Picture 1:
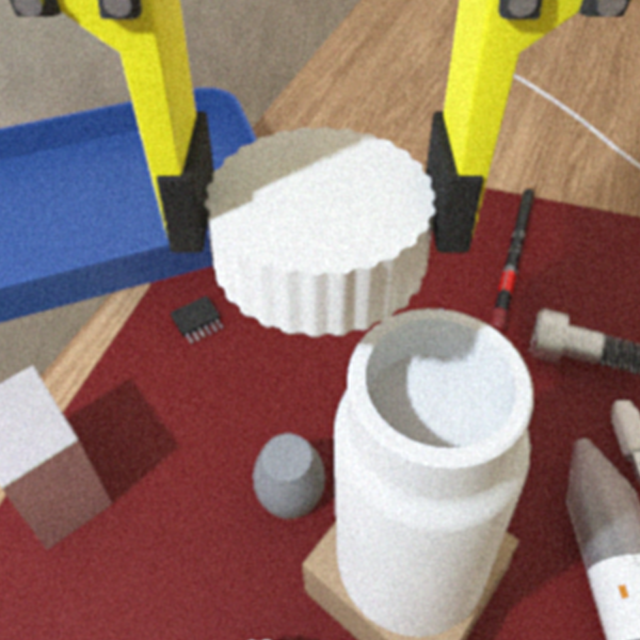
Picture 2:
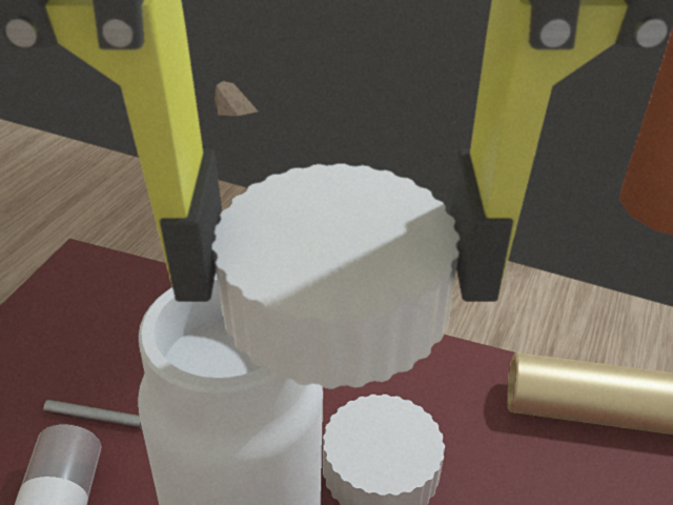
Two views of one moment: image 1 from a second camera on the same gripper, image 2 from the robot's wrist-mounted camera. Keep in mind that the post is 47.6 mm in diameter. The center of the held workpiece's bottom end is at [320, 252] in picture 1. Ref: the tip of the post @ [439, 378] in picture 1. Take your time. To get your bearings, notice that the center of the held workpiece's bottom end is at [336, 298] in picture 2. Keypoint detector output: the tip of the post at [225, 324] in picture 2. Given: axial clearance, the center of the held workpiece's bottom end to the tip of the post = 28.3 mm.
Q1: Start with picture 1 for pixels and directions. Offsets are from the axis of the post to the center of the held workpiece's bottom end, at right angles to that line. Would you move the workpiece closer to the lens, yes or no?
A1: Yes
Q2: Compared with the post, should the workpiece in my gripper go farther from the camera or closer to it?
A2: It should go closer to the camera.
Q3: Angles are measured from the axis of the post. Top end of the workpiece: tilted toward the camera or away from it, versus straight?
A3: Away
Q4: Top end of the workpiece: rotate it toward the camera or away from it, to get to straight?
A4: Toward
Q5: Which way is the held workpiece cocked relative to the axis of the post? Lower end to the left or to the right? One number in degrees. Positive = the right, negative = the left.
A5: -1
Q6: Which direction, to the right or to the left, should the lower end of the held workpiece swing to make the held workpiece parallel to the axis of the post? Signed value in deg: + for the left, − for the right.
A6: -1
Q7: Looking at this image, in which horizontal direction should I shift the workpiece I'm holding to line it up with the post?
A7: To the right.
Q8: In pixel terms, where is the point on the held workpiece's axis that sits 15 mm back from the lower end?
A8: [320, 207]
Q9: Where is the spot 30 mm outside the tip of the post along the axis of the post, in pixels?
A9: [451, 304]
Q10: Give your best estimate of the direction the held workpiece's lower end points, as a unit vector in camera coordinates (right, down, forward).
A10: [0.00, 0.76, 0.65]
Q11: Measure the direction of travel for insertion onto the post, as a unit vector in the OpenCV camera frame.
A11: [0.03, 0.74, 0.68]
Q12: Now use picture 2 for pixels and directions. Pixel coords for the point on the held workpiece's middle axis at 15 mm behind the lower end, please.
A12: [335, 250]
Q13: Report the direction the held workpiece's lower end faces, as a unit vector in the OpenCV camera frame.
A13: [0.00, 0.76, 0.65]
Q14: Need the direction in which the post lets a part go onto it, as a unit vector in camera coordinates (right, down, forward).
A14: [-0.03, 0.78, 0.63]
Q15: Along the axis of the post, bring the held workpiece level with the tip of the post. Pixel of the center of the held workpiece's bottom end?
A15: [333, 378]
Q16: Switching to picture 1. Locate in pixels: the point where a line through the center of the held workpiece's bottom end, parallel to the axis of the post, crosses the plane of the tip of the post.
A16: [323, 321]
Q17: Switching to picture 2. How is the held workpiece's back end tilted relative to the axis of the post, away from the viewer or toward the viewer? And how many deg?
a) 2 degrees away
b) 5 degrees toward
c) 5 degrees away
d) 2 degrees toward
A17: d
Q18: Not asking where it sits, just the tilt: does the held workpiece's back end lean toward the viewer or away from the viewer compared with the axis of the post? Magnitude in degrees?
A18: toward, 2 degrees
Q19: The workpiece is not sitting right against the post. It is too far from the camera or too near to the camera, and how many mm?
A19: Too near to the camera, by 22 mm.
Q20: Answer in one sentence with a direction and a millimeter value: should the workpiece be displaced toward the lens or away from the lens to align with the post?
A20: It should be displaced 22 mm away from the lens.
